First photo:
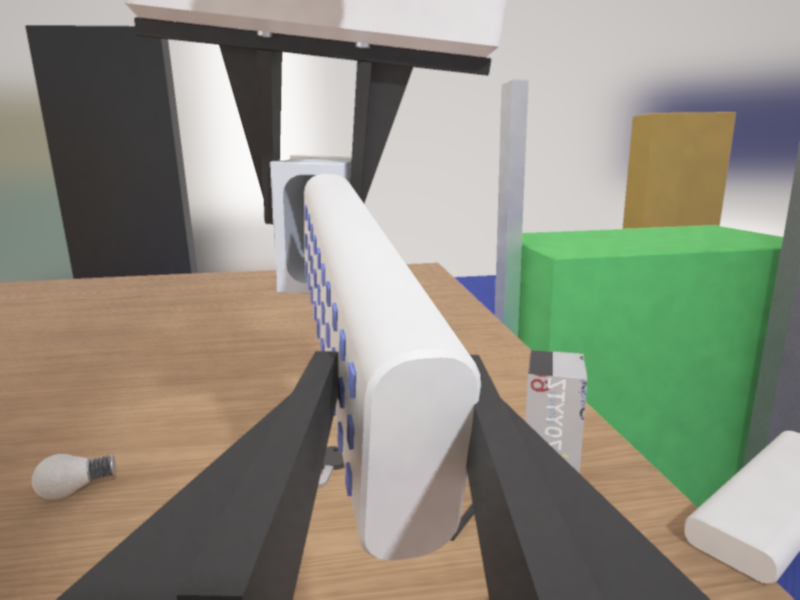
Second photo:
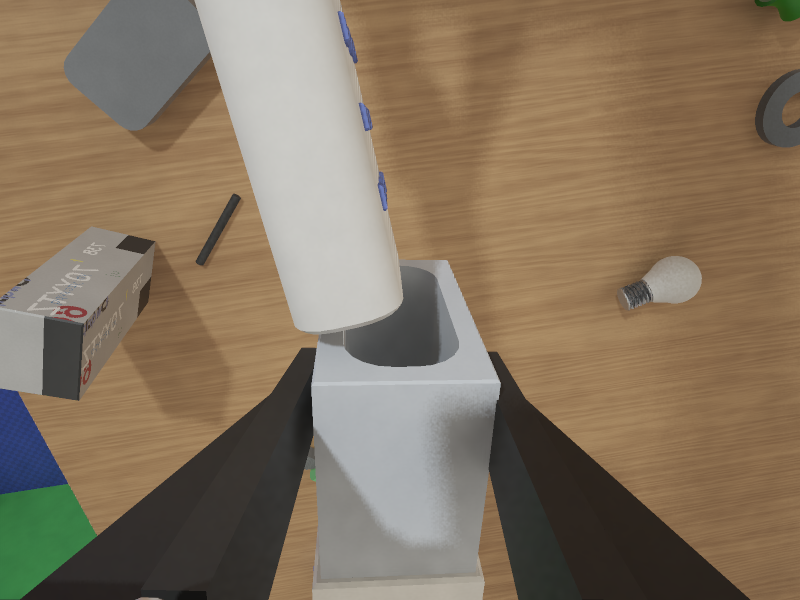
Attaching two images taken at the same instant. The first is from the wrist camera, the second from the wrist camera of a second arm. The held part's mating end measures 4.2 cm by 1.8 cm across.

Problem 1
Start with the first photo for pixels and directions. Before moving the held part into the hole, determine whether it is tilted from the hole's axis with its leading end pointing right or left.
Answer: left

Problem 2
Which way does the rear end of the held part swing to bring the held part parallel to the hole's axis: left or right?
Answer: left

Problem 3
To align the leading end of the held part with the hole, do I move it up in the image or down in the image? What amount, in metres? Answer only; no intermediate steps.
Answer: 0.002 m down

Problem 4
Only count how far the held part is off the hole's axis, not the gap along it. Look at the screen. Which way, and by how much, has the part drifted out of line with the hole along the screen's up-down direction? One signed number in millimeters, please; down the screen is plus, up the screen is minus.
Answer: -2 mm

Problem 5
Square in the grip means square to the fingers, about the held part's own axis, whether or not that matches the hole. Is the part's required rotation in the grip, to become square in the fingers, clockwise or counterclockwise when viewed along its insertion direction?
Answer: Counterclockwise

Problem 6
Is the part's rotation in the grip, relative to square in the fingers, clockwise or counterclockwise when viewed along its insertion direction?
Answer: Clockwise

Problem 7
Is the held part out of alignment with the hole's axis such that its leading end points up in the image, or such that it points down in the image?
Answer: up

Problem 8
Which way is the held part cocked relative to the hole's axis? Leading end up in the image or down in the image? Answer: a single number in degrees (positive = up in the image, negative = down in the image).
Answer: 7
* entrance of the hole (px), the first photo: (309, 230)
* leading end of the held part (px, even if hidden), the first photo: (327, 228)
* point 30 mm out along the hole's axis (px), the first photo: (294, 245)
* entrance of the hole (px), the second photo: (396, 306)
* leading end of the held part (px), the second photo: (354, 289)
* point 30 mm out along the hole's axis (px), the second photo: (401, 148)
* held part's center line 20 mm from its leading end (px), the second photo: (327, 183)
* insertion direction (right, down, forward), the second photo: [-0.03, 0.91, 0.42]
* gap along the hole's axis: 0.004 m
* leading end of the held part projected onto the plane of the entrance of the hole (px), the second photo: (354, 310)
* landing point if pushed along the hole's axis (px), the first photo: (329, 226)
